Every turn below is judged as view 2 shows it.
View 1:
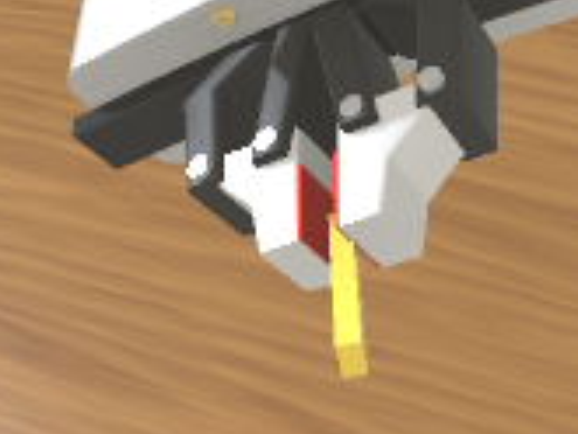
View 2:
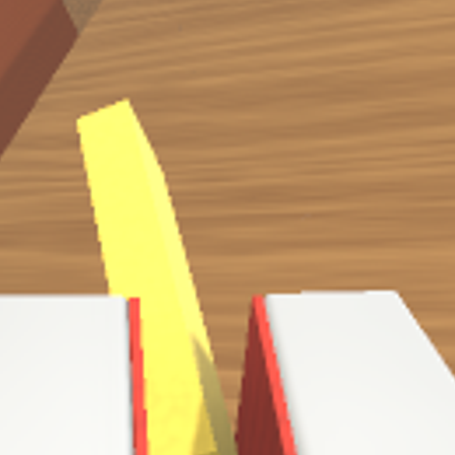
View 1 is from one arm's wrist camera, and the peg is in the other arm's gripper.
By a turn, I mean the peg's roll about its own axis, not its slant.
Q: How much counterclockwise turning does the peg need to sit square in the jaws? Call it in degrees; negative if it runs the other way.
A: -21
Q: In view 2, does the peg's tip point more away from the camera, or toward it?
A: away
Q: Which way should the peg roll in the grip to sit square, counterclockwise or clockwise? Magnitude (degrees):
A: clockwise, 21 degrees
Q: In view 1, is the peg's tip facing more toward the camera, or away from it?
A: toward
